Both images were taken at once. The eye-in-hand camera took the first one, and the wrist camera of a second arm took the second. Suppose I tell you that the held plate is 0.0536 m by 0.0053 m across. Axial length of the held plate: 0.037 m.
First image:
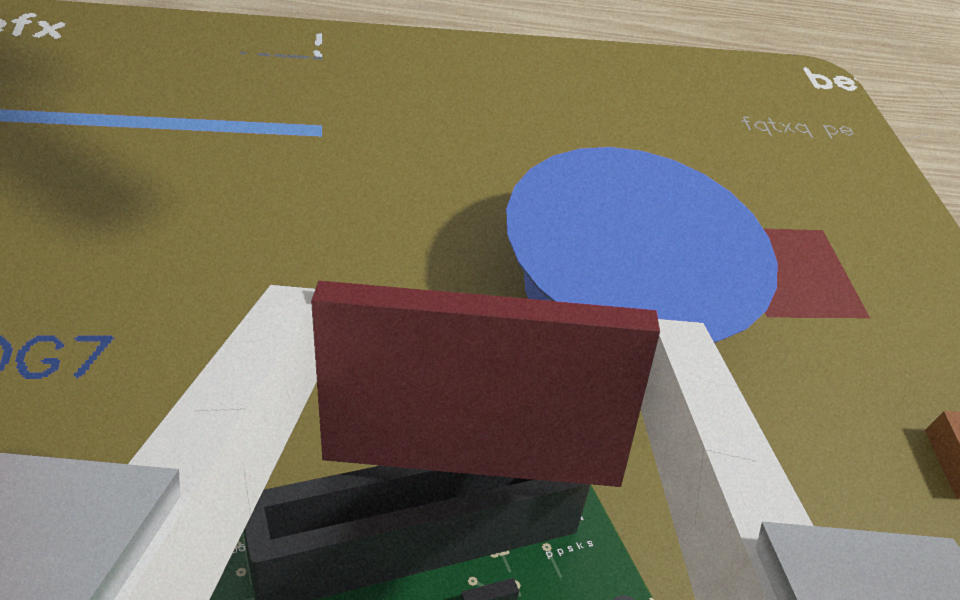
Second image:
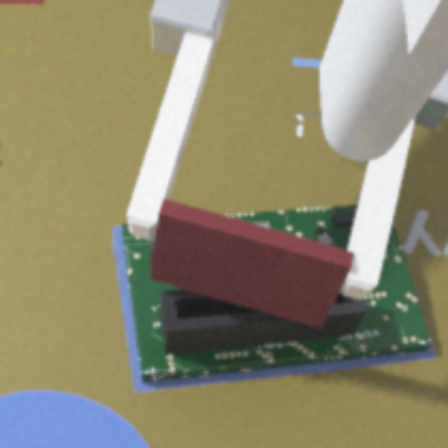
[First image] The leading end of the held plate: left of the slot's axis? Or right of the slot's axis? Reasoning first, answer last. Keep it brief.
Leading end at (472,463), slot at (422,488)
Gap along the axis ≈ 4.3 mm
Pushed straight in, it lands at (470,478)
Its miss has a component of 46.2 px right
Scale that way ≈ 5.47 px/mm
Offset = 46.2 / 5.47 = 8.4 mm
So: right
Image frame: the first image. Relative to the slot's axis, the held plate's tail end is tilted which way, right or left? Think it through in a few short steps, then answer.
Leading end at (472,463)
30 mm back along its center line: (483,337)
If it were straight, that would be at (490,342)
The difference has a component of 7.8 px left
At about 6.27 px/mm, that's 7.8 / 6.27 = 1.2 mm
Its tail end leans asin(1.2 / 30) = 2° that way, so its leading end points right
So: left
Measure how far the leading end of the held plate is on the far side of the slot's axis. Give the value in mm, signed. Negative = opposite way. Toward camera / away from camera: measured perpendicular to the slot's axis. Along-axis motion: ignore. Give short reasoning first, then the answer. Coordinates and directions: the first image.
The first image: leading end at (472,463), slot at (422,488)
The second image: leading end at (237,296), slot at (265,301)
Let g be the gap along the axis, d the offset away from the first image's camera, and s the offset to the right in the first image
s ≈ 8.4 mm
In the first image it looks 5.2 mm out along the axis: 0.61 g + 0.79 d - 0.03 s = 5.2
In the second image it looks -1.0 mm out along the axis: 0.53 g - 0.85 d - 0.01 s = -1.0
Solving: g = 4.2 mm, d = 3.7 mm
So: 3.7
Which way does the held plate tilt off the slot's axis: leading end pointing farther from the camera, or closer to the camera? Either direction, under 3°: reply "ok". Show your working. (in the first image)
Leading end at (472,463)
30 mm back along its center line: (483,337)
If it were straight, that would be at (490,342)
The difference has a component of 4.6 px farther from the camera
At about 4.22 px/mm, that's 4.6 / 4.22 = 1.1 mm
Its tail end leans asin(1.1 / 30) = 2° that way, so its leading end points closer to the camera
So: ok
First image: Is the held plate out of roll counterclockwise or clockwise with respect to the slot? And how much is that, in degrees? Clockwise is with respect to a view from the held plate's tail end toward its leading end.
clockwise, 23°
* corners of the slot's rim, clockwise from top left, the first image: (263,506), (553,444), (568,472), (270,539)
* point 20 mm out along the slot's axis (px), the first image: (429,413)
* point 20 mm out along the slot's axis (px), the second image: (274,266)
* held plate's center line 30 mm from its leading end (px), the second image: (253,245)
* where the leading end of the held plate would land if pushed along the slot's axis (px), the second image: (235,303)
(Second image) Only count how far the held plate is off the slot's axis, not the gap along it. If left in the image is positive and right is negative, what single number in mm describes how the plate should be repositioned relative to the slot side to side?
-8.5 mm
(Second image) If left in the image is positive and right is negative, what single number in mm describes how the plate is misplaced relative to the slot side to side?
+8.5 mm
